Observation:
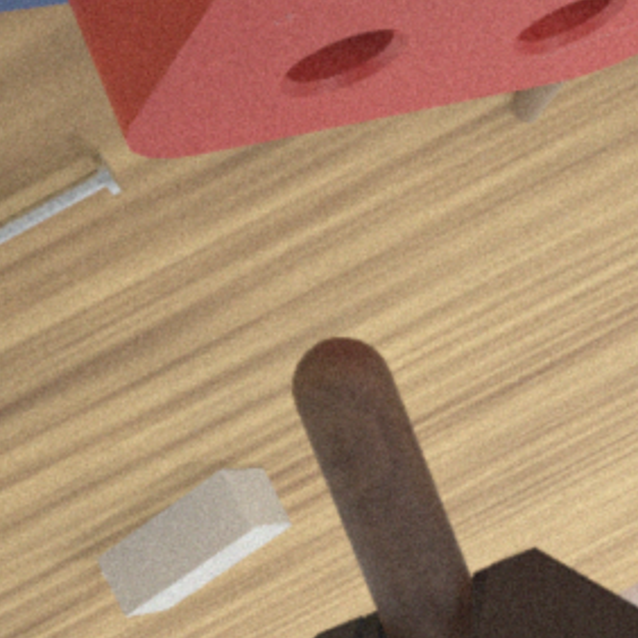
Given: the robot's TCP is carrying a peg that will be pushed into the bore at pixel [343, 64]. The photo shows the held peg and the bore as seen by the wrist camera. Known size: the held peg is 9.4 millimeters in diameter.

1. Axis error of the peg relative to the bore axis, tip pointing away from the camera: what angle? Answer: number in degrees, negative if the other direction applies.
0
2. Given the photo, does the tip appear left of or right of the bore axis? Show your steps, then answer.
Tip at [324, 341], bore at [343, 64]
Gap along the axis ≈ 22.2 mm
Pushed straight in, it lands at [232, 113]
Its miss has a component of 121.3 px left
Scale that way ≈ 11.0 px/mm
Offset = 121.3 / 11.0 = 11.0 mm
So: left
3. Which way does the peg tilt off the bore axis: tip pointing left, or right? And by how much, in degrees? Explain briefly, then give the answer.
Tip at [324, 341]
20 mm back along its center line: [404, 543]
If it were straight, that would be at [405, 542]
The difference has a component of 1.2 px left
At about 10.76 px/mm, that's 1.2 / 10.76 = 0.1 mm
Its back end leans asin(0.1 / 20) = 0° that way
So: 0°
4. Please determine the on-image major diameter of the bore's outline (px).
117 px
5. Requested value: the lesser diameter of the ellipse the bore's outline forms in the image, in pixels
39 px
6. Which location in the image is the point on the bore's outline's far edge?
[348, 82]
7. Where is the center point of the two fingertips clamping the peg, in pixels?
[442, 620]
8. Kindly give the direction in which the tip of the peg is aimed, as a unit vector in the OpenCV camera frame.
[-0.36, -0.93, -0.06]
